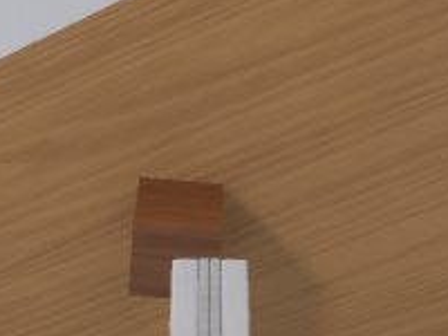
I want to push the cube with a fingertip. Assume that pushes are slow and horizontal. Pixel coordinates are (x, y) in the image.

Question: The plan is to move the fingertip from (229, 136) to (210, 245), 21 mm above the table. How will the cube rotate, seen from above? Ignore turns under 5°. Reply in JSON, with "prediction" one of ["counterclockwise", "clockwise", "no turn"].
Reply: {"prediction": "clockwise"}
